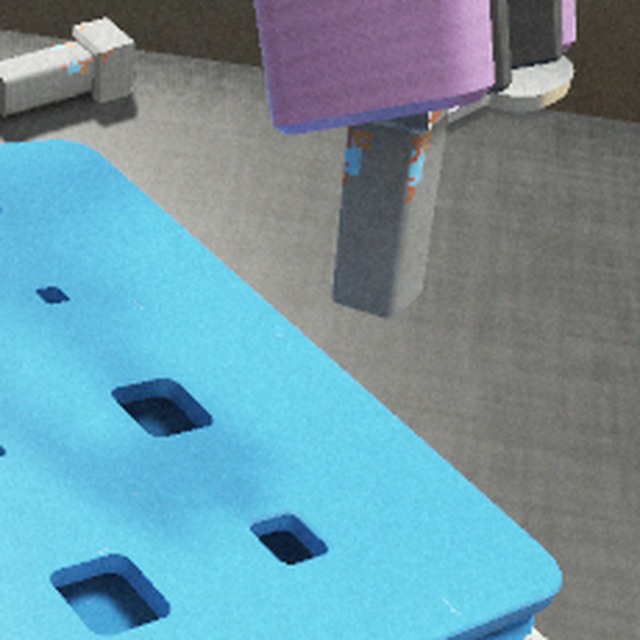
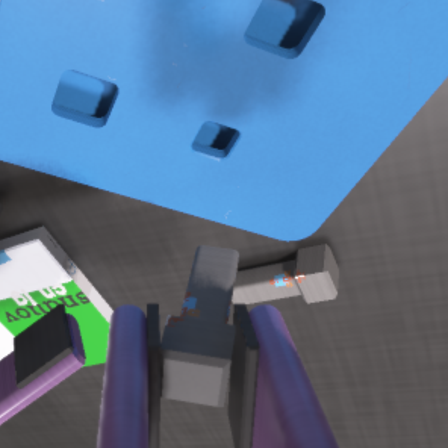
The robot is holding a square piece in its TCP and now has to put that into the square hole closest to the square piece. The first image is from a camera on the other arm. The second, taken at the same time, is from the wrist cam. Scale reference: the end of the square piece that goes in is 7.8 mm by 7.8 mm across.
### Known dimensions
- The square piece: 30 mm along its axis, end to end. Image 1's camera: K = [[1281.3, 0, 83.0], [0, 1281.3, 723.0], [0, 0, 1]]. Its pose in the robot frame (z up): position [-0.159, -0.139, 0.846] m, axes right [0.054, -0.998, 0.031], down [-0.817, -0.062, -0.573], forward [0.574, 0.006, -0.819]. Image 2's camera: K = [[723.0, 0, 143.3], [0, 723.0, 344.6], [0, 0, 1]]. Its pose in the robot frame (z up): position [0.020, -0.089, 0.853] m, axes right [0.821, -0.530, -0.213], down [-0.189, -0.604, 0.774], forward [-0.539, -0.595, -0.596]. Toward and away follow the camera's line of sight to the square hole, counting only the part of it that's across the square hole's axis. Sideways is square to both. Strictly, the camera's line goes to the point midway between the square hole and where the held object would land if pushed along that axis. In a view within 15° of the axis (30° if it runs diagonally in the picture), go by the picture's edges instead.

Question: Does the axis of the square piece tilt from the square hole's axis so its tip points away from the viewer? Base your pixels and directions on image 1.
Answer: Yes
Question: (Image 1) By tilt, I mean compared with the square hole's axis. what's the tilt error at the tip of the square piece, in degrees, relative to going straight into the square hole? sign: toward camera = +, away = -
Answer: -6.8°
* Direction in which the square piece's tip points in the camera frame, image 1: [0.07, 0.64, 0.76]
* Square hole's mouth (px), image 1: (290, 536)
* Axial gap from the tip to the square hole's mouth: 35.0 mm
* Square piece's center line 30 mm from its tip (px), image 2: (191, 382)
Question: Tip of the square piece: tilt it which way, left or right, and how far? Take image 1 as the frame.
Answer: 13.9° to the left
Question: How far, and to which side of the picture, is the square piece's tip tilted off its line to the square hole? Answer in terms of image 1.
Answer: 13.9° to the right
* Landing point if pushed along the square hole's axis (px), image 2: (210, 136)
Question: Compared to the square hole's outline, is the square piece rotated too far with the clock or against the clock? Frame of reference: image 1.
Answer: against
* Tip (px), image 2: (216, 264)
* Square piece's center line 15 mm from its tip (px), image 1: (393, 159)
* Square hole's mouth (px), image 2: (215, 141)
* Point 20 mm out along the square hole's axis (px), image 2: (218, 210)
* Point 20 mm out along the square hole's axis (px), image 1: (344, 409)
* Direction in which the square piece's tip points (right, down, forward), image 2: [0.20, -0.69, 0.70]
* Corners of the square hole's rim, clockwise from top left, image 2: (205, 120), (242, 132), (224, 161), (189, 150)
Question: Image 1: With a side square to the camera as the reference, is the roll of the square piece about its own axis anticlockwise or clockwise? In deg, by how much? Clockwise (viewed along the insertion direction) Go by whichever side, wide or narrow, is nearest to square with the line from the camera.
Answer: Clockwise, 23.7°
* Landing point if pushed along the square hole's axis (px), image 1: (277, 534)
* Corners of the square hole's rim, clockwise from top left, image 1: (246, 523), (294, 509), (334, 549), (286, 565)
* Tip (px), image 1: (377, 293)
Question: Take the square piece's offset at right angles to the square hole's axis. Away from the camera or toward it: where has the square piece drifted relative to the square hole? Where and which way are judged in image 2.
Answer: Toward it
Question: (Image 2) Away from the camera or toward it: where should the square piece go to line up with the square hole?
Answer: Away from it
